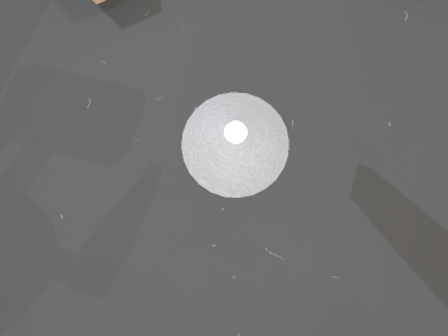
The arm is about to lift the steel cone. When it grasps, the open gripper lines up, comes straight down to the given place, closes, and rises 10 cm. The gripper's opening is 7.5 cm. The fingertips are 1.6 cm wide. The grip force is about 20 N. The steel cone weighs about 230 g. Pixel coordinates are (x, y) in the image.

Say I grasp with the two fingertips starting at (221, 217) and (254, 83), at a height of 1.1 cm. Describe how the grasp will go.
It slips out of the fingers as they lift.
